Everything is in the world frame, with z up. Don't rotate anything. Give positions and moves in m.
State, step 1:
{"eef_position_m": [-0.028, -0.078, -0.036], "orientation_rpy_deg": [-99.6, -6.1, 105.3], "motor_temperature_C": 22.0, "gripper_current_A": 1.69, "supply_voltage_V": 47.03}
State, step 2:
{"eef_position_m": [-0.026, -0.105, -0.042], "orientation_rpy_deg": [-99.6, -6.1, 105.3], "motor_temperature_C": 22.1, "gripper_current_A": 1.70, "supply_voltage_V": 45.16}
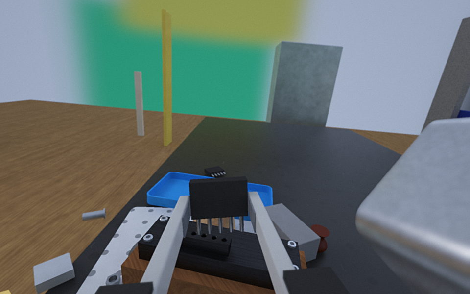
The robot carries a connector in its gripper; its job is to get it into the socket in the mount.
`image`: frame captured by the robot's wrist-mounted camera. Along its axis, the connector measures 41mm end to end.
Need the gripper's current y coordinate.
-0.105

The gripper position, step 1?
[-0.028, -0.078, -0.036]
